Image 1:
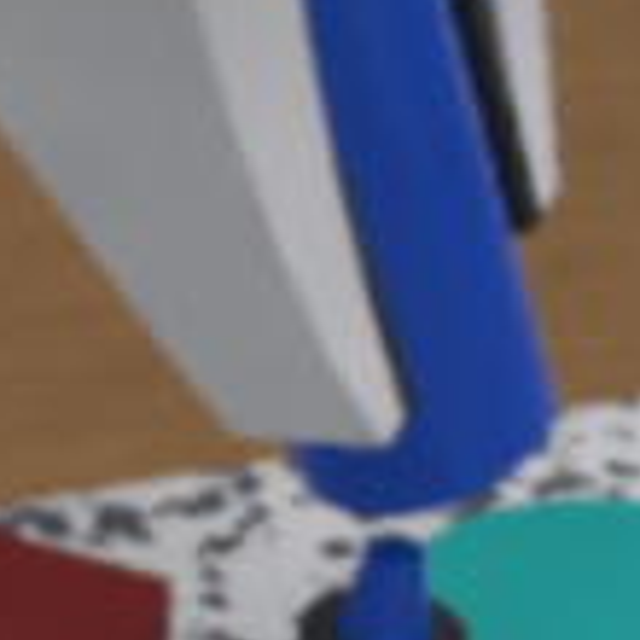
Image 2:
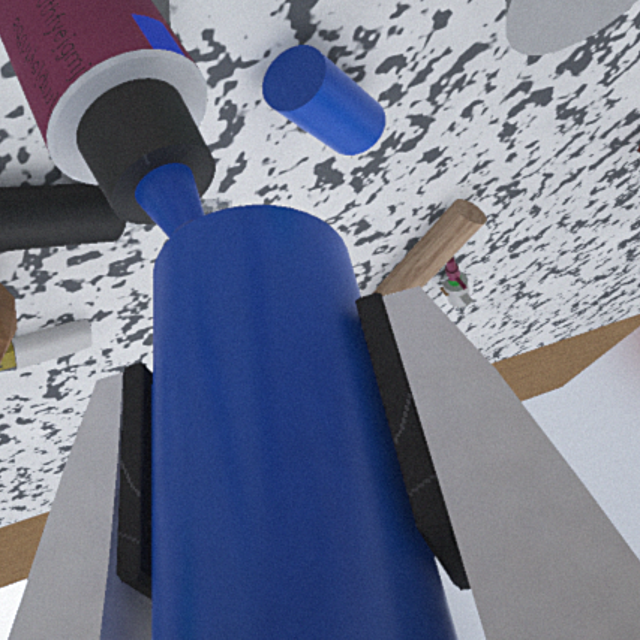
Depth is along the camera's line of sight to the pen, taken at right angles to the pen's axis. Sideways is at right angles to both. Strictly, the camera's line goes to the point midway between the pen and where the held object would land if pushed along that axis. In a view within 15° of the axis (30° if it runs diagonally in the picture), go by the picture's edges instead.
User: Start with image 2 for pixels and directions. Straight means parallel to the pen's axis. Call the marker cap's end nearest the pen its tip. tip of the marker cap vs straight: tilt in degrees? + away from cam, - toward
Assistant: +16°

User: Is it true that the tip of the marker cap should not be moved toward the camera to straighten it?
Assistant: No

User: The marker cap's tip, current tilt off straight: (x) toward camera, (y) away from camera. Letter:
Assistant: y

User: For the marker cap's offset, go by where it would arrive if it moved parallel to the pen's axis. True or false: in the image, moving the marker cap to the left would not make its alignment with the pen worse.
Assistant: True

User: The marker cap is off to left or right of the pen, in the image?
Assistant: Right

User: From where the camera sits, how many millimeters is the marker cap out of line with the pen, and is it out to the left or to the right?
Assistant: 3.3 mm, to the right

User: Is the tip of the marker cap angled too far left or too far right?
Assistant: Too far right

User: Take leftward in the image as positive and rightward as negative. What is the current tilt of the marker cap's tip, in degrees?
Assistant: -17°

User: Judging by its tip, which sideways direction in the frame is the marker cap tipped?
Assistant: Right
